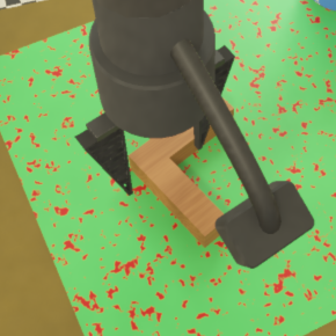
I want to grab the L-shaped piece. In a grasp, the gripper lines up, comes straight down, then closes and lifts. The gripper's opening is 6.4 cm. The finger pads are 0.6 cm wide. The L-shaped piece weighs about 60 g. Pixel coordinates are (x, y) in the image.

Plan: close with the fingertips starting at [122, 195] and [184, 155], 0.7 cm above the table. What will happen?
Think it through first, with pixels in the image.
Way in: a finger hits the L-shaped piece at [187, 143].
Answer: A finger hits the L-shaped piece on the way in.
